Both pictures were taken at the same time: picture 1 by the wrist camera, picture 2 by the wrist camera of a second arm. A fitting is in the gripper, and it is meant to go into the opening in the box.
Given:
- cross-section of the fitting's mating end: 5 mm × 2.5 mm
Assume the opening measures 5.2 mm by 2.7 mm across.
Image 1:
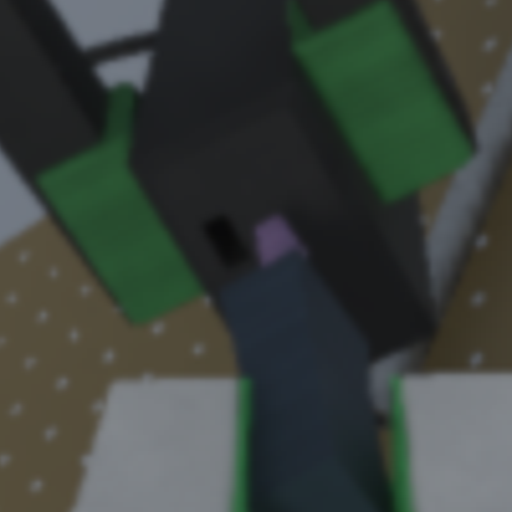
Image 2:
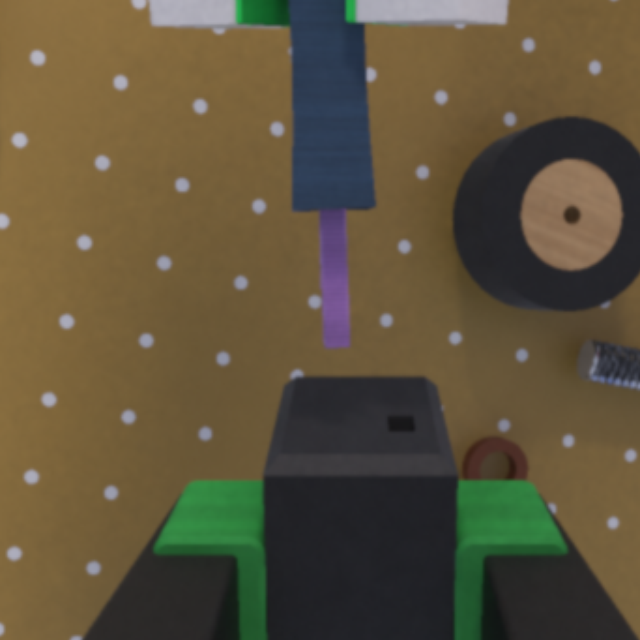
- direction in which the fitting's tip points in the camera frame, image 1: [-0.12, -0.49, 0.86]
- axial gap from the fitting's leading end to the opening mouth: 8.3 mm
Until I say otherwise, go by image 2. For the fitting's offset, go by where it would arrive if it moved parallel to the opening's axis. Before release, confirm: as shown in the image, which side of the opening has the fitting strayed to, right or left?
Left
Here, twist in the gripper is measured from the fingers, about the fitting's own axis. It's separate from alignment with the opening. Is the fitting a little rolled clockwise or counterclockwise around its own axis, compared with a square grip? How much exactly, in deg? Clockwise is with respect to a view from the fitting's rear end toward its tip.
30° counterclockwise
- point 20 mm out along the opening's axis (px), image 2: (403, 221)
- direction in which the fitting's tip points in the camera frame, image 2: [0.03, 0.98, 0.18]
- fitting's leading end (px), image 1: (281, 240)
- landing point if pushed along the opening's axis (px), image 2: (337, 426)
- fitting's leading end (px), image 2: (336, 345)
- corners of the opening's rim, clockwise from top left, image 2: (387, 415), (413, 415), (416, 431), (388, 431)
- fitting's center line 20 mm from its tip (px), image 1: (302, 364)
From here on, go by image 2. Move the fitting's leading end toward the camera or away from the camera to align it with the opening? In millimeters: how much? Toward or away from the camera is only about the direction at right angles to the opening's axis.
0.9 mm away
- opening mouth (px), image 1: (226, 241)
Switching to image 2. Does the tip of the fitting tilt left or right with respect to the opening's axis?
right
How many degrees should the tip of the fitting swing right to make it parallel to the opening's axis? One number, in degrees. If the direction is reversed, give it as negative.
-2
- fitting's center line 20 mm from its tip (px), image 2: (329, 132)
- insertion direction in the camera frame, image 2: [0.00, 0.95, 0.32]
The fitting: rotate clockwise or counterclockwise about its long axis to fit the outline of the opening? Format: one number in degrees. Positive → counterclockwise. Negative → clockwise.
-3
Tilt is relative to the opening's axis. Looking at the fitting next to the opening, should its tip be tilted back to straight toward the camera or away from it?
Its tip should be tilted back away from the camera.
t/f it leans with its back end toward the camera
false
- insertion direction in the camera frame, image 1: [-0.03, -0.39, 0.92]
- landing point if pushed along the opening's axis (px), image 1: (282, 204)
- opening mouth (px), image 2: (401, 423)
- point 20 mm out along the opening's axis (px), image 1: (217, 337)
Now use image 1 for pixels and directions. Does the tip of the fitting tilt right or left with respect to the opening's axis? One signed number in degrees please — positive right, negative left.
-6
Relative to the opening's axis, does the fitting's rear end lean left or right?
right
